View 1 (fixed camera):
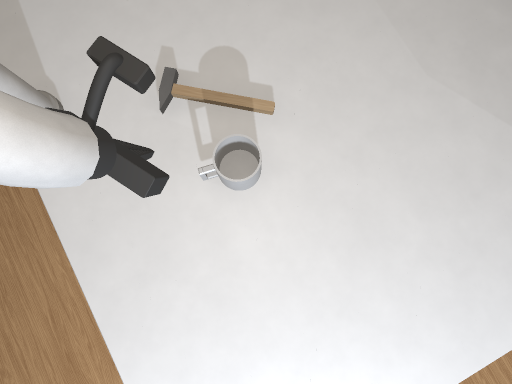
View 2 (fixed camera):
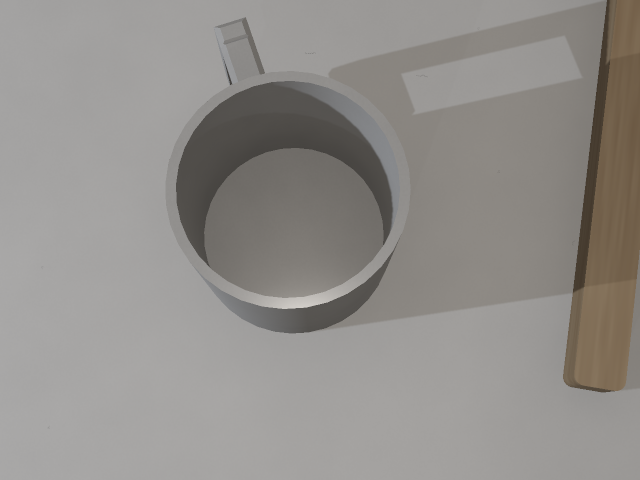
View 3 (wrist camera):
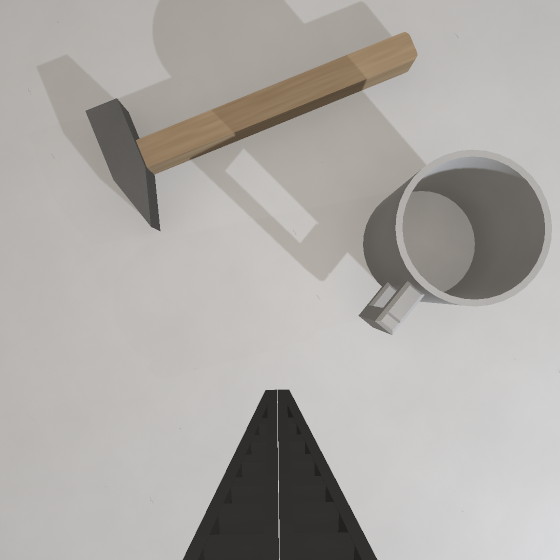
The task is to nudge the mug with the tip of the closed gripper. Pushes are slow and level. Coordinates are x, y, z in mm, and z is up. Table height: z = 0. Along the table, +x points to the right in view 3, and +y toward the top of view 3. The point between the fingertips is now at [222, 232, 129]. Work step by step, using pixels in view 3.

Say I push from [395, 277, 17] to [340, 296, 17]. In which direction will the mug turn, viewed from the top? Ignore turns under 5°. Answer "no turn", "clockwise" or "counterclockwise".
Center of mass: [432, 246]
Path: [538, 285] to [455, 256]
Looking along the push, its line passes 2 mm right of the center of mass.
That leaves almost no lever to turn it.
Answer: no turn
